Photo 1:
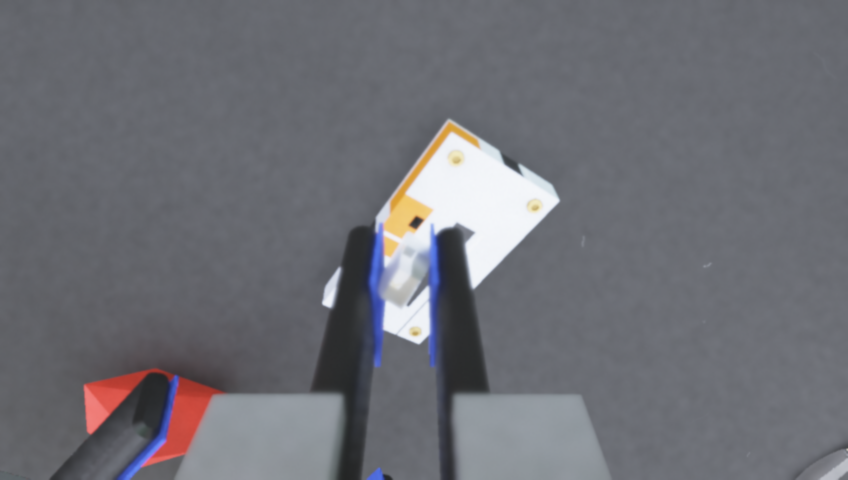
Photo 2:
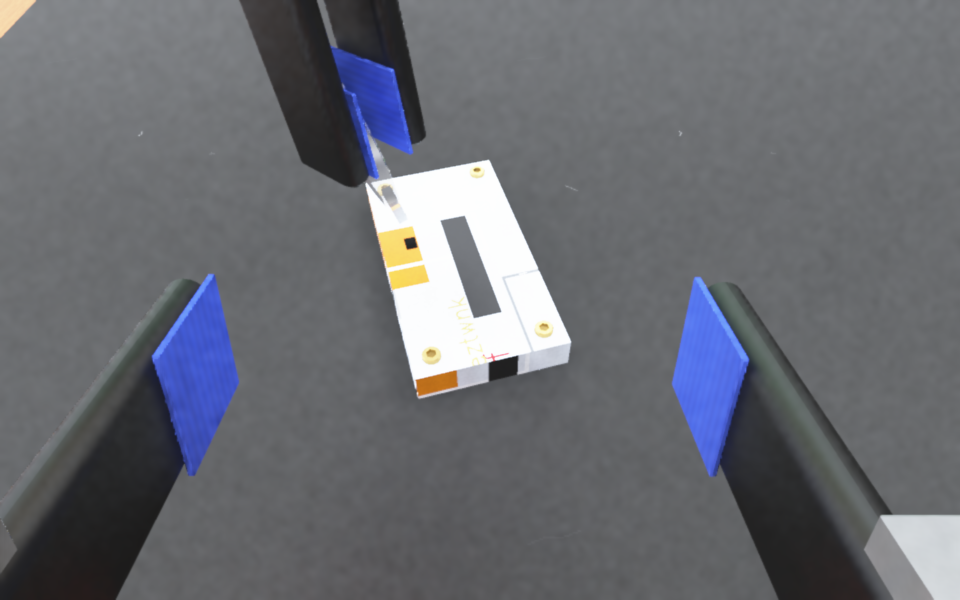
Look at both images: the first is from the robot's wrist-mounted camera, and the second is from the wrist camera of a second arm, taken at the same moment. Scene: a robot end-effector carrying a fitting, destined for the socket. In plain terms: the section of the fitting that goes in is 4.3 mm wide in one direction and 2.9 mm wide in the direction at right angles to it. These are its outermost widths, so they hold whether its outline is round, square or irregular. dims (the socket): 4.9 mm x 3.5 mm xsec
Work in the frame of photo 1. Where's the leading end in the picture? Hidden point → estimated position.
(412, 243)
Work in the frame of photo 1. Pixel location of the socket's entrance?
(416, 222)
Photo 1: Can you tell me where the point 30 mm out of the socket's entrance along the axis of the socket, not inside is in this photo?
(419, 288)
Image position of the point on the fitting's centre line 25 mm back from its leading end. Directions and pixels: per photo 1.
(407, 261)
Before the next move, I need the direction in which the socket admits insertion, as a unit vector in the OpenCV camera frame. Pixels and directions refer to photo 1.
[-0.05, -0.61, 0.79]
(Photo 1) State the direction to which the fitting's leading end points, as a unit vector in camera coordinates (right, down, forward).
[0.02, -0.16, 0.99]
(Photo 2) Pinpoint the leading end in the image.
(403, 219)
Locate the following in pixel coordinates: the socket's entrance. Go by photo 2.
(410, 243)
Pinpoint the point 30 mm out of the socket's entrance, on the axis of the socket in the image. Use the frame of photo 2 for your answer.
(399, 162)
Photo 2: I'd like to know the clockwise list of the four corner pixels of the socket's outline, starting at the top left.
(403, 238), (414, 236), (418, 247), (406, 250)
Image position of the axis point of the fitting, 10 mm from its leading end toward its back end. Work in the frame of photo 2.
(386, 189)
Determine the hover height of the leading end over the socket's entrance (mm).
10.7
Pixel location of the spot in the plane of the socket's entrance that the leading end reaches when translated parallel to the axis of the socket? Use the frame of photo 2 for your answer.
(407, 246)
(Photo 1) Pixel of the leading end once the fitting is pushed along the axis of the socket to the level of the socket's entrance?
(411, 222)
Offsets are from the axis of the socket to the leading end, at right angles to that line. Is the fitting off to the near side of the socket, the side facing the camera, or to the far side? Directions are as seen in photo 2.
near
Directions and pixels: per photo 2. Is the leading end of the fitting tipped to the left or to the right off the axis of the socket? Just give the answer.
Right
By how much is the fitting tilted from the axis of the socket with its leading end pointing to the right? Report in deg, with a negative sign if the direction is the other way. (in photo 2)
+20
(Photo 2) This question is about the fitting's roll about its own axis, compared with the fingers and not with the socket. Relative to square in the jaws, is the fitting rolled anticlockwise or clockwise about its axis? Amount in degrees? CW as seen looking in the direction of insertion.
31° clockwise
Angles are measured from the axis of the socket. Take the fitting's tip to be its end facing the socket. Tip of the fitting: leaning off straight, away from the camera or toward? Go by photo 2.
Toward
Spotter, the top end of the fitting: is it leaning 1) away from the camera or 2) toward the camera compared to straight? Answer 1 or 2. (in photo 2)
1
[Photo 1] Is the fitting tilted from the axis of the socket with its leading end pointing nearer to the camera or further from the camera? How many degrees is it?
28° further
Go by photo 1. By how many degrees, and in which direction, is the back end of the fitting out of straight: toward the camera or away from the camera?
28°, toward the camera
